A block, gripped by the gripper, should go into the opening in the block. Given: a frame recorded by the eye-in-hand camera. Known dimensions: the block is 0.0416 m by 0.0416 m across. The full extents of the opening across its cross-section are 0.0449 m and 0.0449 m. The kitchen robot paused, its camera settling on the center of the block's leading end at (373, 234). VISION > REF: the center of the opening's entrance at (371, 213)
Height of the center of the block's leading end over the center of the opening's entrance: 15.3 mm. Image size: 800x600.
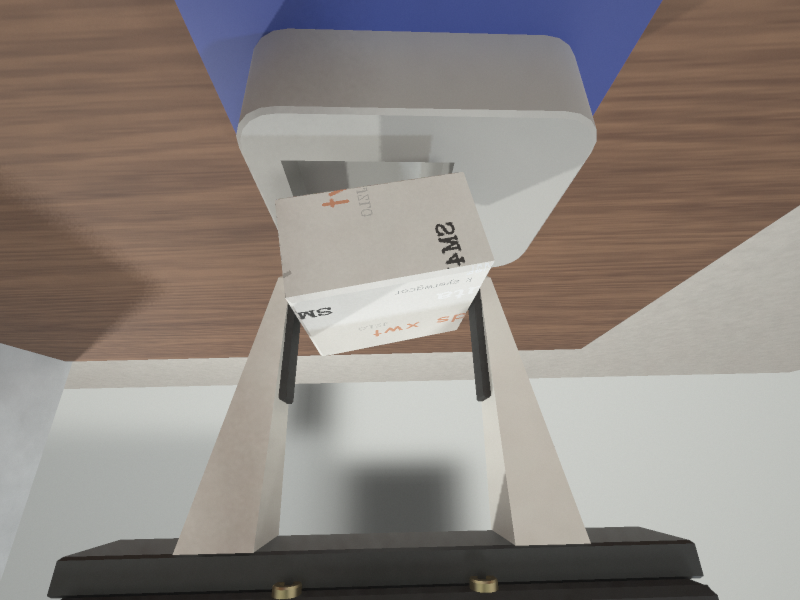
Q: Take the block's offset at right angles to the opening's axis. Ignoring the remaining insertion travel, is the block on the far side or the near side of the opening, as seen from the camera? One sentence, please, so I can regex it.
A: It is on the near side.

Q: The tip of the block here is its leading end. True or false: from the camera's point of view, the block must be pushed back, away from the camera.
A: True

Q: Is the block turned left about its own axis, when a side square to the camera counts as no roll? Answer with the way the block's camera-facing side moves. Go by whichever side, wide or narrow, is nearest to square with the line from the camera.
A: No
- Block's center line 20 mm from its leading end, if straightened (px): (372, 303)
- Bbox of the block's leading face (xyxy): [279, 172, 457, 280]
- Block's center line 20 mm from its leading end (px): (388, 302)

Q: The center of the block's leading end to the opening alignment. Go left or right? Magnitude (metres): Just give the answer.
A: Left, 0.001 m
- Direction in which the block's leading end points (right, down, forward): [-0.21, -0.90, 0.37]
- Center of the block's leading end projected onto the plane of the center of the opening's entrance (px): (374, 188)
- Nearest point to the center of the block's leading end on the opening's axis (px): (370, 256)
